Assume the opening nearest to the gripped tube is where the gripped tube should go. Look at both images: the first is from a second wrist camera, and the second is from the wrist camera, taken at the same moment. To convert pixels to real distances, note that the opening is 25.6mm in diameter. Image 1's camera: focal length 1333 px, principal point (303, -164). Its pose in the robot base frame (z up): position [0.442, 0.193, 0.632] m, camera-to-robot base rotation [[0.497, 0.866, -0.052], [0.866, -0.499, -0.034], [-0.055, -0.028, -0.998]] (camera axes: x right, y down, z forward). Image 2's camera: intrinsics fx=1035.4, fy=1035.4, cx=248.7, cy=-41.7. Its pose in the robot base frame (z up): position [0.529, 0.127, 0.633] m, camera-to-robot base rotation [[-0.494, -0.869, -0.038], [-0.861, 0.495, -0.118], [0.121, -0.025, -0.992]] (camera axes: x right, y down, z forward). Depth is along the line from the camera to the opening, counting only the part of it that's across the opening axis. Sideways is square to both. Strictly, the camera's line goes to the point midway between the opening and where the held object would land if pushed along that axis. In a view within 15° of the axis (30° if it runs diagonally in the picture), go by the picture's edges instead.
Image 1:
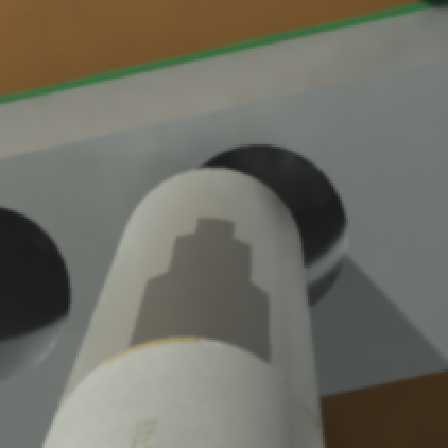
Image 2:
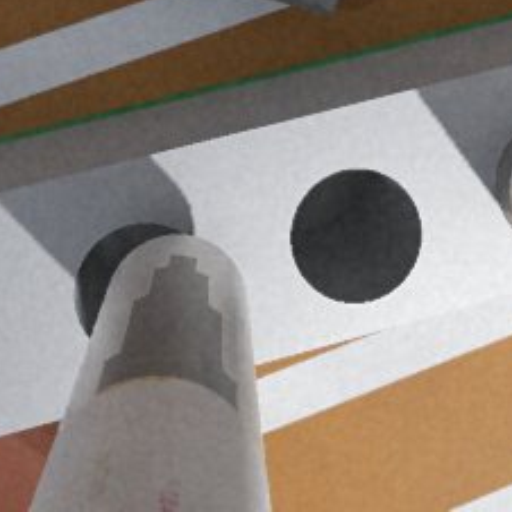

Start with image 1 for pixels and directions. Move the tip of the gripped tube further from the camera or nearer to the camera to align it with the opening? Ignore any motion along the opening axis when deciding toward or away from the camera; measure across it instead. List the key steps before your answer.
Image 1: tip at (211, 257), opening at (259, 233)
Image 2: tip at (177, 304), opening at (143, 292)
Let g be the gap along the axis, d the offset away from image 1's camera, and s the offset to the right in image 1
s ≈ -5.0 mm
In image 1 it looks 5.1 mm out along the axis: 0.27 g + 0.96 d + 0.04 s = 5.1
In image 2 it looks 2.5 mm out along the axis: 0.28 g - 0.87 d - 0.4 s = 2.5
Solving: g = 10.1 mm, d = 2.7 mm
=> nearer
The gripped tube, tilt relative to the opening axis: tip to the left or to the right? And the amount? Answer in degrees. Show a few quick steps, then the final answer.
Tip at (211, 257)
50 mm back along its center line: (193, 404)
If it were straight, that would be at (148, 403)
The difference has a component of 41.9 px to the right
At about 10.12 px/mm, that's 41.9 / 10.12 = 4.1 mm
Its rear end leans asin(4.1 / 50) = 5° that way, so its tip points to the left
=> 5 degrees left
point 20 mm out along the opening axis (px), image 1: (245, 275)
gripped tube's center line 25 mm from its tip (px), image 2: (171, 354)
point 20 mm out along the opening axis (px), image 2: (146, 328)
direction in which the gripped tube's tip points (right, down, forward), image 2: [-0.03, 0.03, 1.00]
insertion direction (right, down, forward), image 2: [-0.12, 0.02, 0.99]
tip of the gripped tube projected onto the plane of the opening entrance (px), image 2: (174, 287)
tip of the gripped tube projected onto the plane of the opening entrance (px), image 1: (220, 238)
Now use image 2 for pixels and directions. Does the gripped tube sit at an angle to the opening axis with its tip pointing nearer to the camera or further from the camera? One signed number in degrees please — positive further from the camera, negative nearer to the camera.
1
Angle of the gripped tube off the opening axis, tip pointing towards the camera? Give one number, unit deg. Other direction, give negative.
-1
